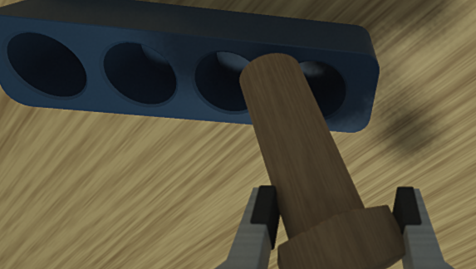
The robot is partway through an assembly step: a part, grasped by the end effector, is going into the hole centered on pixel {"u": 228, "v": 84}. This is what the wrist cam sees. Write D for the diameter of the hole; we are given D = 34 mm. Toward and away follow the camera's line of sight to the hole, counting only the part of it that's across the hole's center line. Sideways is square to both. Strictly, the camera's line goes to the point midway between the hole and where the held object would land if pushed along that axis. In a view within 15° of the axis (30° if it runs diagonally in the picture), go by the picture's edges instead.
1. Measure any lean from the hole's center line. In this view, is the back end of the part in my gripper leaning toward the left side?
No

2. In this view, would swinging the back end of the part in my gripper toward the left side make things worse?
No

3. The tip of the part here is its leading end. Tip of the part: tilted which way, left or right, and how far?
30° to the left

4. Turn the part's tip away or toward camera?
away

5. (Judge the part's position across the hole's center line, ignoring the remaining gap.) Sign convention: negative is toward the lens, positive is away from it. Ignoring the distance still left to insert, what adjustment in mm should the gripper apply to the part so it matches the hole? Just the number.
19

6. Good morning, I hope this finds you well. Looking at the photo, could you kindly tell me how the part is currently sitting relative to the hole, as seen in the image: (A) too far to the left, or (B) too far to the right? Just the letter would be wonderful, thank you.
B

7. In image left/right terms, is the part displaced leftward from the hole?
No

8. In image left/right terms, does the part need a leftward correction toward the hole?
Yes
